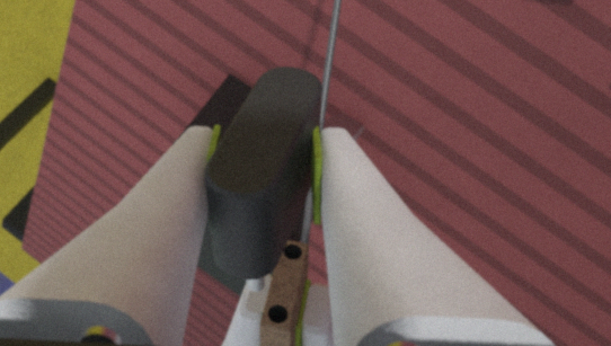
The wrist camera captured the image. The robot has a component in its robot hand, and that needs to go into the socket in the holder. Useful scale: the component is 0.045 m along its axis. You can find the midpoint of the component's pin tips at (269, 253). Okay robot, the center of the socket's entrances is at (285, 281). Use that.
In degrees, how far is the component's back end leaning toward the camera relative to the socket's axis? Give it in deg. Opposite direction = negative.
0
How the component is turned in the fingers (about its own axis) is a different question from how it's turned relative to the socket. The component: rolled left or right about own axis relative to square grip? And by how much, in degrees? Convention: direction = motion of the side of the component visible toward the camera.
Left, 19°
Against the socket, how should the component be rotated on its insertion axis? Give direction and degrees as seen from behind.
Anticlockwise 8°
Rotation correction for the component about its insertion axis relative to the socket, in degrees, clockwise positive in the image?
-8
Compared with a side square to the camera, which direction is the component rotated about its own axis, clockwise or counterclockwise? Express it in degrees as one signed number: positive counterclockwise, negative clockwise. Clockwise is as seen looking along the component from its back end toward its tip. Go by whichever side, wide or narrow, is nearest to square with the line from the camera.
-21
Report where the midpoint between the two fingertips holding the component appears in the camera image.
(266, 155)
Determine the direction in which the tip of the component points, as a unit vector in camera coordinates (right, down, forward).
[0.08, 0.78, 0.63]
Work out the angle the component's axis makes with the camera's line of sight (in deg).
36°
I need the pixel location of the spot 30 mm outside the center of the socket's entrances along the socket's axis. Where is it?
(285, 206)
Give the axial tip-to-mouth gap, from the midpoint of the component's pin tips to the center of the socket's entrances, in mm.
11.9 mm
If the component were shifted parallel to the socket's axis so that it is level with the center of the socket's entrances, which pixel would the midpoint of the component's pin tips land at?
(270, 281)
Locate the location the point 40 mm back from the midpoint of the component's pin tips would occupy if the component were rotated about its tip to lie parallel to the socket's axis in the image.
(267, 139)
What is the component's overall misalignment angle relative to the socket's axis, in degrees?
0°
